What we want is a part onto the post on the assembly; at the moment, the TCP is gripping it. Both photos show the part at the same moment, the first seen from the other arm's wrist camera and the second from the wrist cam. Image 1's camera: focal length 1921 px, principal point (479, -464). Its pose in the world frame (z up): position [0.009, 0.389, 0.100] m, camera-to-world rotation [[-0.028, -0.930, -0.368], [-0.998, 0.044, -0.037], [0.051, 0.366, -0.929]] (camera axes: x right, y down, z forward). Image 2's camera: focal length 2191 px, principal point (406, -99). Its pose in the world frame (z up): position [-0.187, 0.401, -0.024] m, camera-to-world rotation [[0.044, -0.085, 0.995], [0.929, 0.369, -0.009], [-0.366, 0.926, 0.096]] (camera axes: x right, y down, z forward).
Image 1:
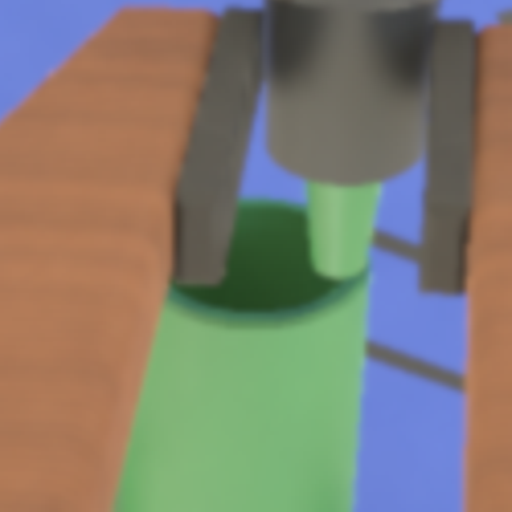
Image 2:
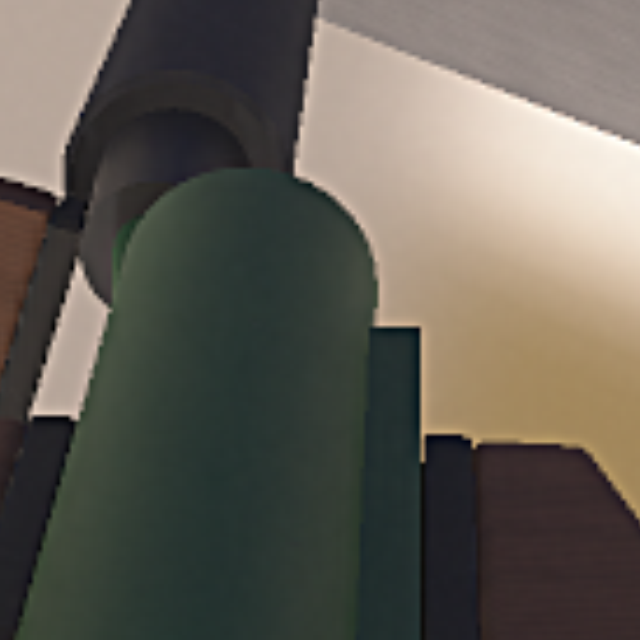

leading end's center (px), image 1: (254, 256)
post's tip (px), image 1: (339, 261)
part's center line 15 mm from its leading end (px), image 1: (240, 480)
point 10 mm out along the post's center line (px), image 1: (331, 413)
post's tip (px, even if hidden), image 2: (139, 307)
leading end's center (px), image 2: (250, 282)
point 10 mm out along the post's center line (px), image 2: (115, 389)
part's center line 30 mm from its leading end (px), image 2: (197, 620)
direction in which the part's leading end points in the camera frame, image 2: [0.00, -0.29, 0.96]
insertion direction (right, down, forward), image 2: [0.00, -0.24, 0.97]
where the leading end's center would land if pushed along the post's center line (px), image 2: (254, 258)
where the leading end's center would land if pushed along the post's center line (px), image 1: (256, 207)
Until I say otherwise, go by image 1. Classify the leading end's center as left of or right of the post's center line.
left
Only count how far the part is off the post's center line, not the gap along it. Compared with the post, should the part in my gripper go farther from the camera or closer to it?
It should go closer to the camera.
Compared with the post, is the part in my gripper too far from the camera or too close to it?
It's too far from the camera.
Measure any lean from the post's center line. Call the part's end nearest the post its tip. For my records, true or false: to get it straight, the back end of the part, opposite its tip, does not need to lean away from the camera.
False
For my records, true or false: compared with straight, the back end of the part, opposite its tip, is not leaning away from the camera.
True
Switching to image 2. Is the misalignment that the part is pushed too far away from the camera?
No
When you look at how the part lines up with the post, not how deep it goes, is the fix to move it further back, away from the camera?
Yes
